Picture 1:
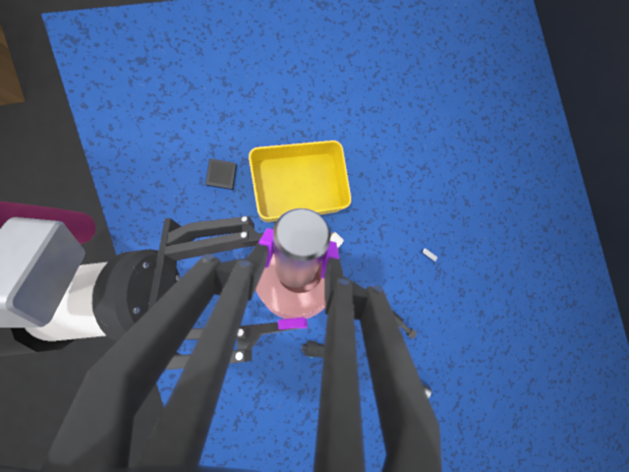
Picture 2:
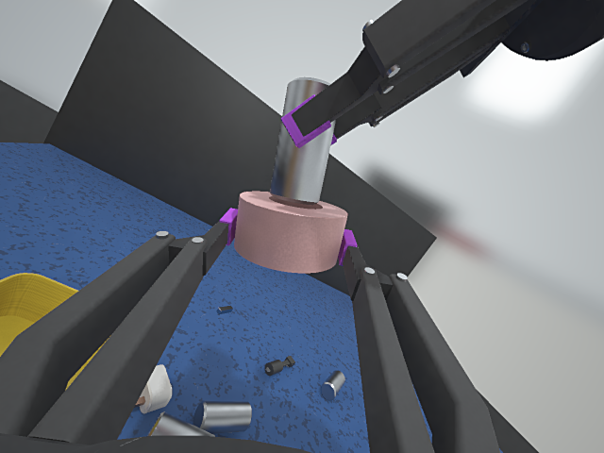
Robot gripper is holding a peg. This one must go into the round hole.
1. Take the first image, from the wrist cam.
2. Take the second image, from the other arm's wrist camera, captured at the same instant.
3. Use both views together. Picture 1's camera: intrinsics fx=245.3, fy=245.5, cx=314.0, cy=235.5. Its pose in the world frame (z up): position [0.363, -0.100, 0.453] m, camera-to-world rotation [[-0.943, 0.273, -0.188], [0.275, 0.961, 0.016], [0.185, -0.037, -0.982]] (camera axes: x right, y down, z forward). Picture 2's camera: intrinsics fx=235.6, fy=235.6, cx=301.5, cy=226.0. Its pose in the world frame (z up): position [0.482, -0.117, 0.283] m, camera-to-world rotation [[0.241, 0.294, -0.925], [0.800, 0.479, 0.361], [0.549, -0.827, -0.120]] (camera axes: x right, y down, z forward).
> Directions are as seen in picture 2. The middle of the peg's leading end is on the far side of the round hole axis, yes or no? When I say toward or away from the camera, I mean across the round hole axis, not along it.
No
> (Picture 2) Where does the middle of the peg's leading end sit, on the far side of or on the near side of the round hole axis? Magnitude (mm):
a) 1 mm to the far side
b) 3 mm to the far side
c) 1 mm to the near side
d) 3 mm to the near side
d
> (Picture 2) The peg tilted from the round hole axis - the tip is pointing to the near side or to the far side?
Near side
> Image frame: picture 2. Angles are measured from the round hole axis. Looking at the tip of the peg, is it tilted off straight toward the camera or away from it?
Toward
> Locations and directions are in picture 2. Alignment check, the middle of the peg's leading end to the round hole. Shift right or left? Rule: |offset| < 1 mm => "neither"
Right
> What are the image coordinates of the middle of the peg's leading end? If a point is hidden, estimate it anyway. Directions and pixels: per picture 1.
(295, 268)
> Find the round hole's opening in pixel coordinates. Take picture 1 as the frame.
(300, 270)
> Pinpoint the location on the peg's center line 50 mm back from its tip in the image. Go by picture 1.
(301, 240)
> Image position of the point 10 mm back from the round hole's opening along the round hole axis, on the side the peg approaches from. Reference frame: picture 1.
(300, 266)
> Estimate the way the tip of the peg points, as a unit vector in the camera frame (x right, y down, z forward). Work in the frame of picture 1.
[-0.13, 0.41, 0.90]
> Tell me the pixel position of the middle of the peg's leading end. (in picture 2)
(293, 200)
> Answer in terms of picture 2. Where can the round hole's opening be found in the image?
(296, 202)
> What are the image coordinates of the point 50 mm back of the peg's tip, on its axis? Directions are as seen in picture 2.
(310, 110)
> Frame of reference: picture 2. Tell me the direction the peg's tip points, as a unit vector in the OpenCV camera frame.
[-0.19, 0.96, 0.19]
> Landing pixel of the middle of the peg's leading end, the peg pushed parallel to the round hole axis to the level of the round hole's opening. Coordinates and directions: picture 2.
(293, 202)
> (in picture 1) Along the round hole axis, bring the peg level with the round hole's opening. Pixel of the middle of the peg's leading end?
(295, 268)
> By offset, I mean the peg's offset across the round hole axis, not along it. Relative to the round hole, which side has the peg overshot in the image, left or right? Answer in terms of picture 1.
Left
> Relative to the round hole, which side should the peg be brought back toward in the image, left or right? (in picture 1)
Right
